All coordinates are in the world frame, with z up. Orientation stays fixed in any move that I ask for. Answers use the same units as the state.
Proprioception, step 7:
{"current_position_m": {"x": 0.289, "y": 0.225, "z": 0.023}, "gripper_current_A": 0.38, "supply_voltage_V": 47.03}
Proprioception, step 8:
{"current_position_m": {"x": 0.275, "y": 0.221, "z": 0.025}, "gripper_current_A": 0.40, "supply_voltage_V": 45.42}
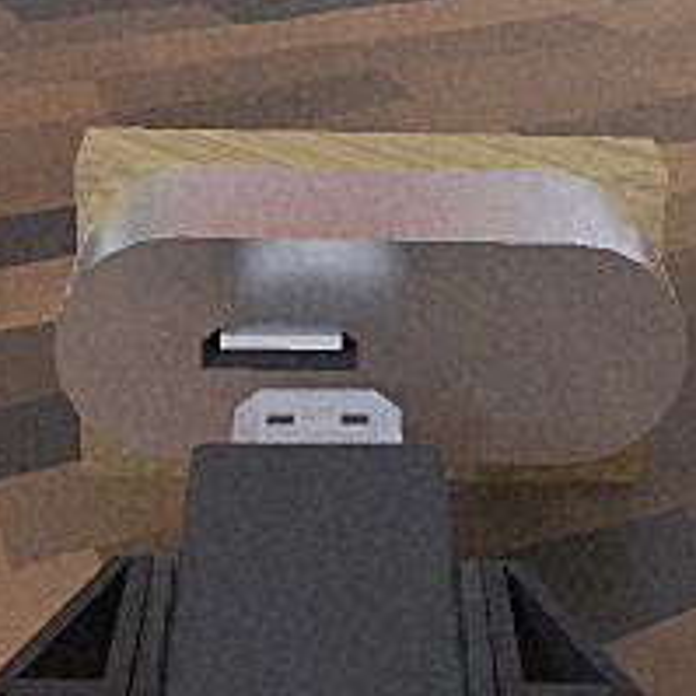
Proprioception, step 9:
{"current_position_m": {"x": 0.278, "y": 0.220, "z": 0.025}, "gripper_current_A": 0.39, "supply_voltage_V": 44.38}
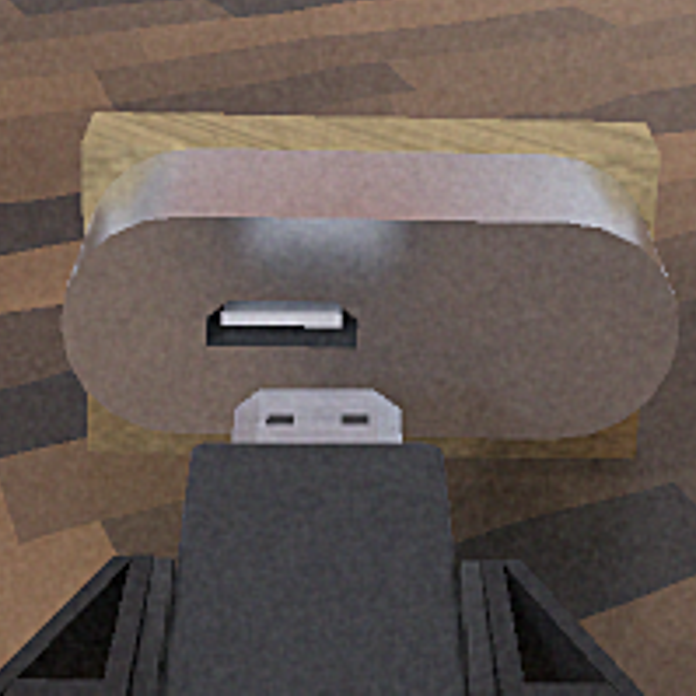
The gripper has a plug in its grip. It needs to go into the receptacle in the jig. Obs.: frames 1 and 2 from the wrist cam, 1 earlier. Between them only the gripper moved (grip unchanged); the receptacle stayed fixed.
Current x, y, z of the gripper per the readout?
{"x": 0.278, "y": 0.220, "z": 0.025}
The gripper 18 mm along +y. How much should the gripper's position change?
{"x": 0.000, "y": 0.018, "z": 0.000}
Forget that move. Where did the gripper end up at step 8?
{"x": 0.275, "y": 0.221, "z": 0.025}
